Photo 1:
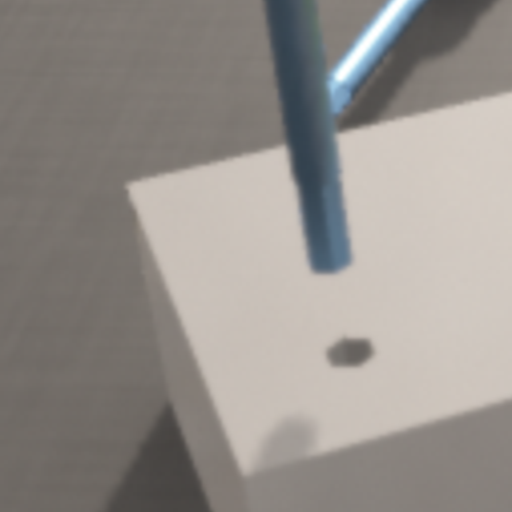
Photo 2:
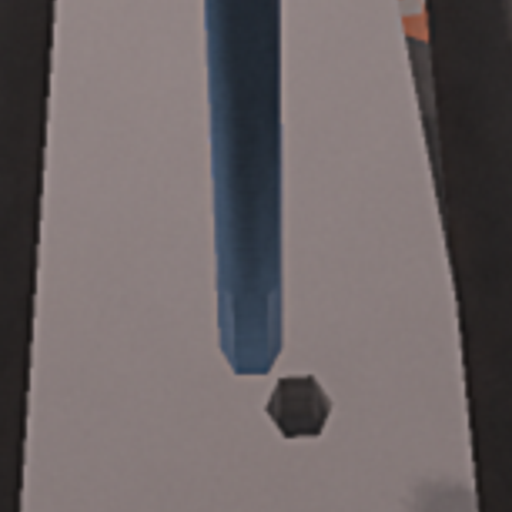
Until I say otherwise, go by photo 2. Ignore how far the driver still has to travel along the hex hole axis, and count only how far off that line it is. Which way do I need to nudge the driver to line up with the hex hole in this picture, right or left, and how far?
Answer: Right, 3.4 mm
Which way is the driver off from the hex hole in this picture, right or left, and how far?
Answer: Left, 3.4 mm
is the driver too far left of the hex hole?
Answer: yes
